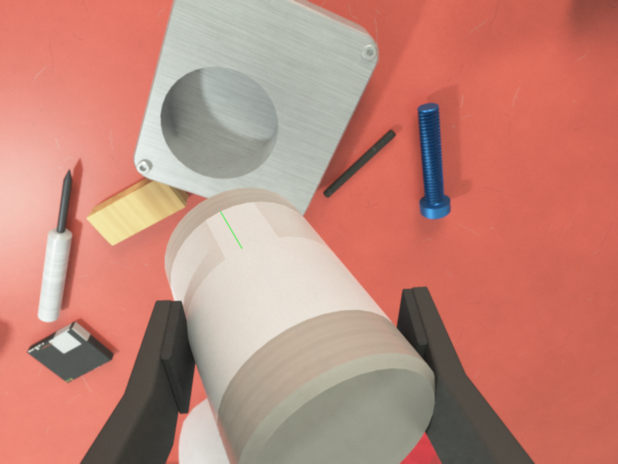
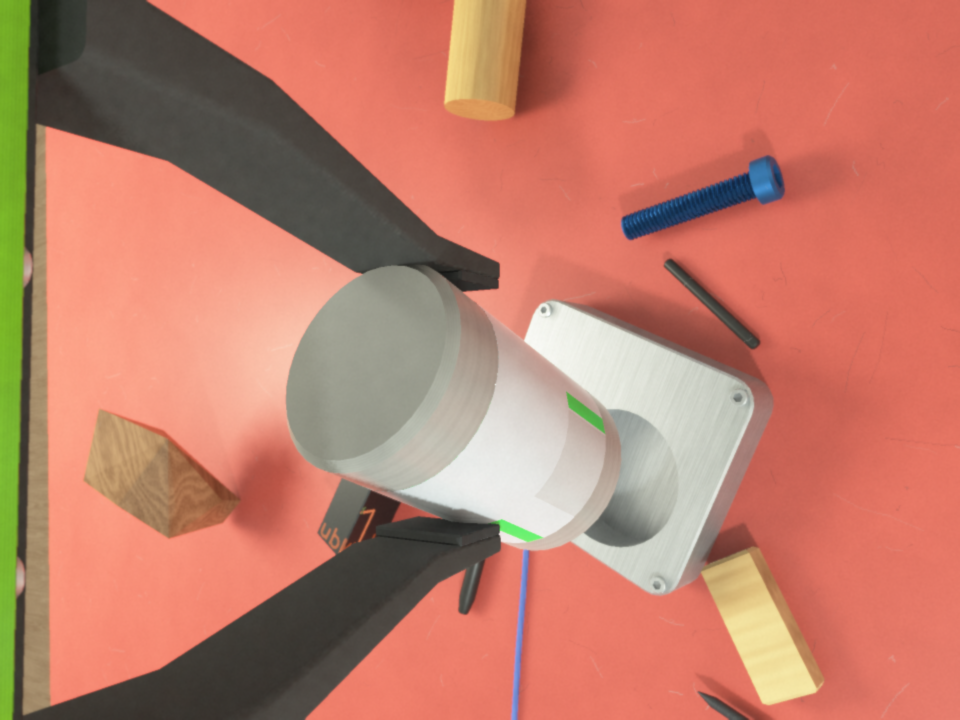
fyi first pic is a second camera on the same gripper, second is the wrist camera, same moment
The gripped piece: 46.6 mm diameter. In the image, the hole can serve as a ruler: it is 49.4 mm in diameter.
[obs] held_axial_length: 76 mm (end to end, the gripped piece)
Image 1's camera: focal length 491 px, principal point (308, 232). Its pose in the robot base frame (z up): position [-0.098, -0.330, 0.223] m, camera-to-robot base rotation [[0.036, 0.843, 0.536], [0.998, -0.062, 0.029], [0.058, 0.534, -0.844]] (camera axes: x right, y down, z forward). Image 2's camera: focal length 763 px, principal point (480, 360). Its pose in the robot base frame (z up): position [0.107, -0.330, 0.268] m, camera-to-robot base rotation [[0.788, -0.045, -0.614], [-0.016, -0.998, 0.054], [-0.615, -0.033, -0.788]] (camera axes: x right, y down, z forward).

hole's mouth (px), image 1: (220, 126)
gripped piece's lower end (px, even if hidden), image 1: (237, 250)
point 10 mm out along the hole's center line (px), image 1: (217, 135)
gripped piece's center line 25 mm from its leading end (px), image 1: (263, 296)
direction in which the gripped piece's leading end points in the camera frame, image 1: [-0.41, -0.50, 0.76]
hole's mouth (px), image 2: (613, 477)
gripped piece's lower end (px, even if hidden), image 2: (546, 466)
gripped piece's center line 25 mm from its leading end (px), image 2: (497, 438)
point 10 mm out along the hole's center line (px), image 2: (599, 480)
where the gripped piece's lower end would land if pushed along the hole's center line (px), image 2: (655, 451)
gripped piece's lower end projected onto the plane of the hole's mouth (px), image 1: (247, 161)
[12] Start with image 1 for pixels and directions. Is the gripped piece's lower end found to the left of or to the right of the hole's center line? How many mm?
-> 14.2 mm right
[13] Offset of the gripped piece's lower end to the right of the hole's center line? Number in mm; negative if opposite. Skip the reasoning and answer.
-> 14.2
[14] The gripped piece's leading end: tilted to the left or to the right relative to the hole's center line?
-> left
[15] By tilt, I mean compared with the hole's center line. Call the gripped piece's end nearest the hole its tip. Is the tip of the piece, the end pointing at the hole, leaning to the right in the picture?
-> No
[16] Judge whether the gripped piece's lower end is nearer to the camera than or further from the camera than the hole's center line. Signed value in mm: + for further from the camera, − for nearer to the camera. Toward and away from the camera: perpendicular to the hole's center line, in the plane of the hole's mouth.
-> 13.2
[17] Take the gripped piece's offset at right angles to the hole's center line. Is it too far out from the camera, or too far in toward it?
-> Too far out from the camera, 13.2 mm.
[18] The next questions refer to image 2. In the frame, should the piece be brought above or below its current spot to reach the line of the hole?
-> Below
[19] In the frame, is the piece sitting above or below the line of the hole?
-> Above
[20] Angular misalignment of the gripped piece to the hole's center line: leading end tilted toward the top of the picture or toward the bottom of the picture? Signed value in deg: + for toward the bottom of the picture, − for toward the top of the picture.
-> 20
